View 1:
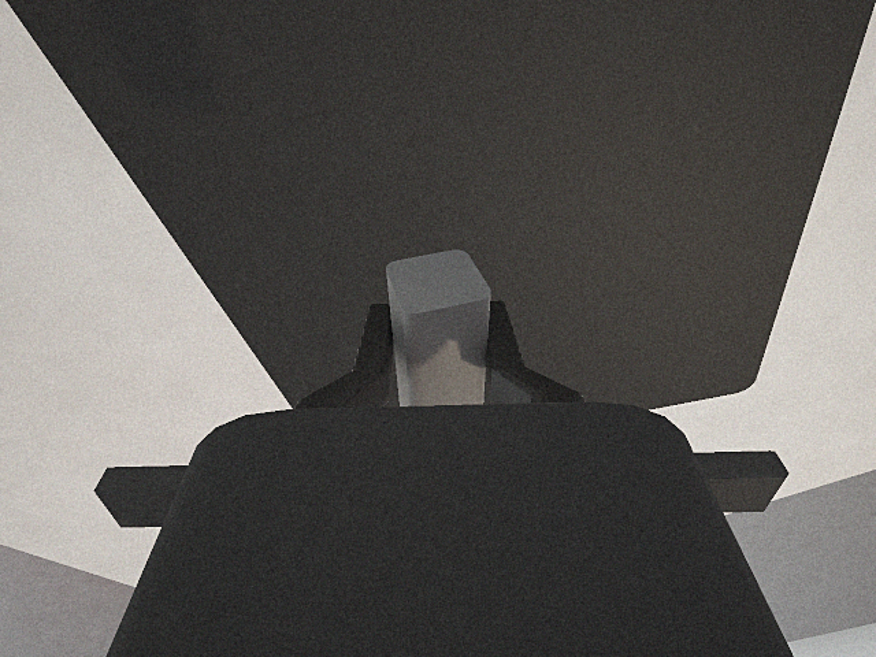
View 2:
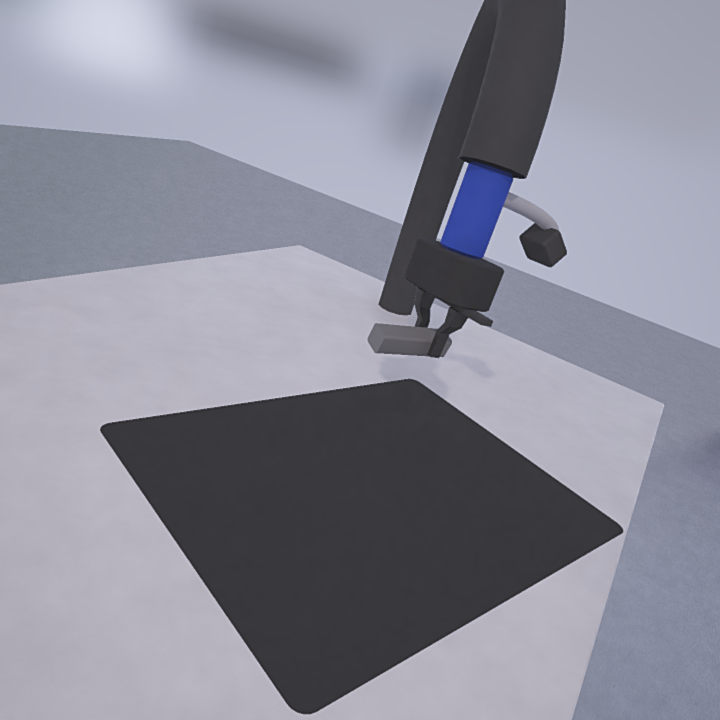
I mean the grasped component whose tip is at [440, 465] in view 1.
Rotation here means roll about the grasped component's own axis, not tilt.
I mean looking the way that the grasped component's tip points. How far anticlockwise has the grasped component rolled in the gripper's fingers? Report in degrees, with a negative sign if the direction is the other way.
+16
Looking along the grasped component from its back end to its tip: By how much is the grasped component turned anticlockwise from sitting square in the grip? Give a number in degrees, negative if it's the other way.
+16
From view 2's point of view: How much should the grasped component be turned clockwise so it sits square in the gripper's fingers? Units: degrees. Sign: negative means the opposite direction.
-16
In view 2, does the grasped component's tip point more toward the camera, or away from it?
Toward
